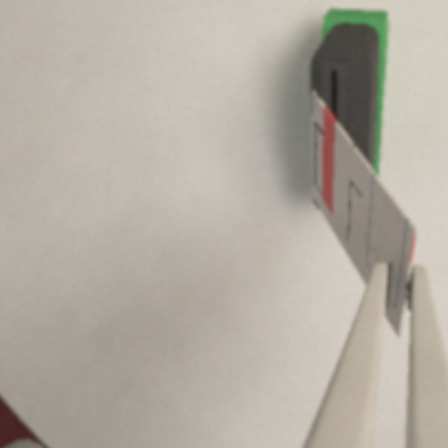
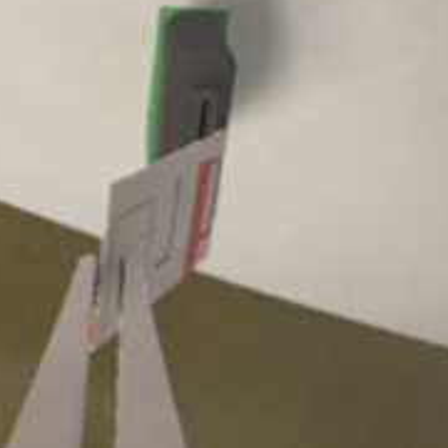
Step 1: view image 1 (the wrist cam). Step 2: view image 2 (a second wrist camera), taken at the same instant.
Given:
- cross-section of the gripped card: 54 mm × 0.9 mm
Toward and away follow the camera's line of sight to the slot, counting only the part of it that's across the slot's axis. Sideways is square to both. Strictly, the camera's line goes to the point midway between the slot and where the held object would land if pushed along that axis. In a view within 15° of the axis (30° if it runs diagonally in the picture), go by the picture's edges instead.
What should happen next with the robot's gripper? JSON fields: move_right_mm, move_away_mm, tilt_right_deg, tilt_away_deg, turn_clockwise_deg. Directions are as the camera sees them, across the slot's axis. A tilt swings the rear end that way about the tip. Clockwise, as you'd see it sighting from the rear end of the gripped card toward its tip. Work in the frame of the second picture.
{"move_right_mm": -5.1, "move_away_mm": -3.1, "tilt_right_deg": 26, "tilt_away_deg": 20, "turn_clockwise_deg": 0}
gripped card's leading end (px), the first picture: (312, 146)
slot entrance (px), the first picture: (333, 128)
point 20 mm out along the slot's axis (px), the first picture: (327, 146)
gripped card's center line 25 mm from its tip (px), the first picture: (334, 180)
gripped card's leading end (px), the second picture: (217, 193)
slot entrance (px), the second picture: (198, 160)
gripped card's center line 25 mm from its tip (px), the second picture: (191, 212)
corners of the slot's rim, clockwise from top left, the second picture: (202, 99), (209, 99), (194, 216), (188, 216)
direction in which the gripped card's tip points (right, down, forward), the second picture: [0.53, -0.15, 0.84]
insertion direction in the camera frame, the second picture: [0.04, -0.39, 0.92]
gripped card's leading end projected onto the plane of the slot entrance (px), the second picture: (211, 164)
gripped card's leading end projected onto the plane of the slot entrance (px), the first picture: (321, 124)
